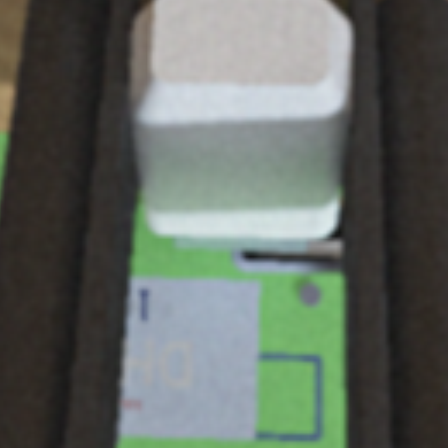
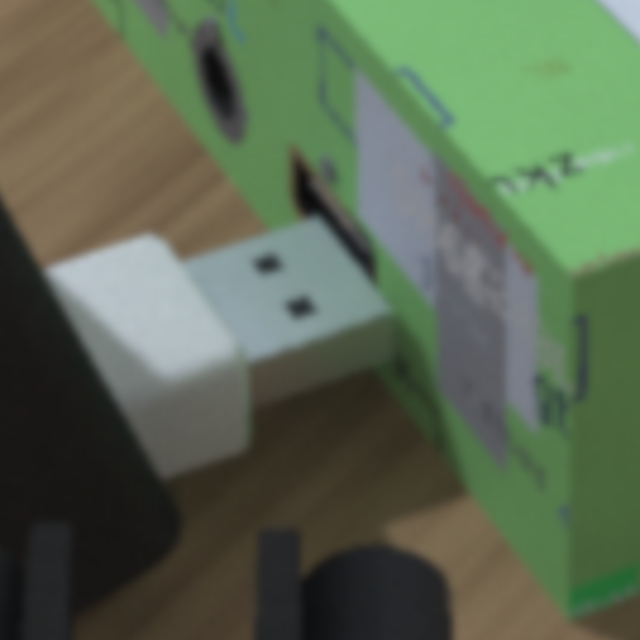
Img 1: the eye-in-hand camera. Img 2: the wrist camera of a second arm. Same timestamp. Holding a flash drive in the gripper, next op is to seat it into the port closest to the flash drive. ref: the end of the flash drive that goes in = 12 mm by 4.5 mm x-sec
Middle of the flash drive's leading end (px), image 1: (241, 225)
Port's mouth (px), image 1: (311, 235)
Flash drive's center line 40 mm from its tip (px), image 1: (241, 63)
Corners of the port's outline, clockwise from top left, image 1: (242, 205), (380, 208), (381, 265), (240, 261)
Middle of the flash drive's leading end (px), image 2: (358, 285)
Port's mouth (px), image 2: (332, 226)
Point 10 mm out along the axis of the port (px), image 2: (206, 268)
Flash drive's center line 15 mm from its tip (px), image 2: (164, 352)
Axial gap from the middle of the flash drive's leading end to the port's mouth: 1.1 mm
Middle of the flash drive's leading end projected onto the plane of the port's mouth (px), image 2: (372, 281)
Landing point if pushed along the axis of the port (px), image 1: (241, 228)
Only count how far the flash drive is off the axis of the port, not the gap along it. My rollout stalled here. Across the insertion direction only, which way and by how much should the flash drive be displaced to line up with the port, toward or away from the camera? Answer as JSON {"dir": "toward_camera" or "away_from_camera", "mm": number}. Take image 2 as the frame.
{"dir": "away_from_camera", "mm": 4.4}
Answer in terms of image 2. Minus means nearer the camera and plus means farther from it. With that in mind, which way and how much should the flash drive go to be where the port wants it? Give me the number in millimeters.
+4.4 mm
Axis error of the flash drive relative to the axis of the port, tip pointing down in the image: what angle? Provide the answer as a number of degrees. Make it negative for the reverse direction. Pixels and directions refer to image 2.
0
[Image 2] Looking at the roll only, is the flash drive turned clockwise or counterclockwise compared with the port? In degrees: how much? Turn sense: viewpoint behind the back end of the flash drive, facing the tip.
0°
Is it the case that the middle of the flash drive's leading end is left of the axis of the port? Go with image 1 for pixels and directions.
Yes
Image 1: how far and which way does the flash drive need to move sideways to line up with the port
6.4 mm right
